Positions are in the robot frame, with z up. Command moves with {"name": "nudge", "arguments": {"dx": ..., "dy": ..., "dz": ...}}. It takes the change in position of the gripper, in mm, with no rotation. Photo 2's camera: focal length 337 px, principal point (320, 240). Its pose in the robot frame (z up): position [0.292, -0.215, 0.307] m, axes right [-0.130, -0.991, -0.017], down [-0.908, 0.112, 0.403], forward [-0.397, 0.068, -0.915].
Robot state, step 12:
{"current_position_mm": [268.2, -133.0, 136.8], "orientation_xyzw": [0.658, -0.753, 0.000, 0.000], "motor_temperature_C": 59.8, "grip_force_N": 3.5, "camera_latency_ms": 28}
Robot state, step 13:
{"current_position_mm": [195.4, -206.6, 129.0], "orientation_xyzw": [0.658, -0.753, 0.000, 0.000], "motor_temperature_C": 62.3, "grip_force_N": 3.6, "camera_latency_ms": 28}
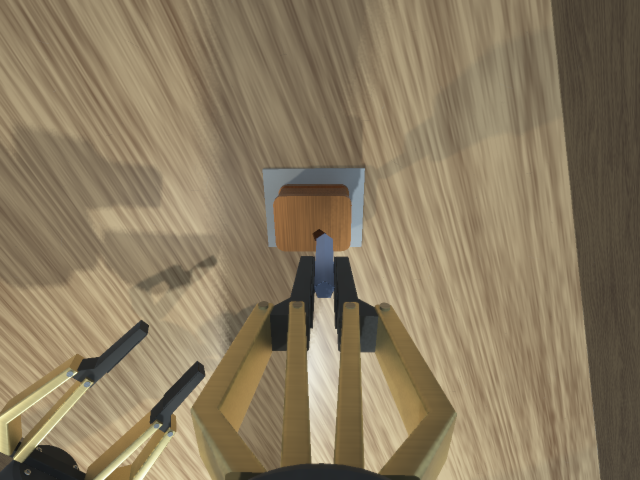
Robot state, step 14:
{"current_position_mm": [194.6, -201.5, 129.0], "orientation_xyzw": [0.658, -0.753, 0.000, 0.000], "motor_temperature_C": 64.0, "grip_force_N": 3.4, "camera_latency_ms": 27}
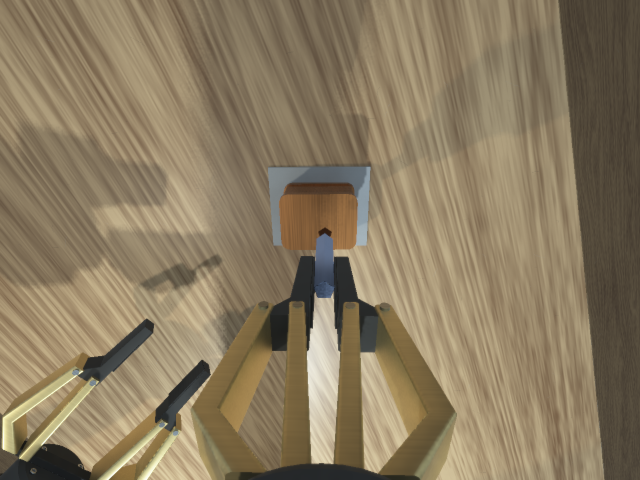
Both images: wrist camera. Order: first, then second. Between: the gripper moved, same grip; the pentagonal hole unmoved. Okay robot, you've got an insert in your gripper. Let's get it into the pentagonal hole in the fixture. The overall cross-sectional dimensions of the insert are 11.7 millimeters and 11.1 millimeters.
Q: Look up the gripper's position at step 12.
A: [268.2, -133.0, 136.8]
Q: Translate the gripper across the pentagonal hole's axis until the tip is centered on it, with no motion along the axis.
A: {"name": "nudge", "arguments": {"dx": -11.5, "dy": 1.3, "dz": 0.0}}
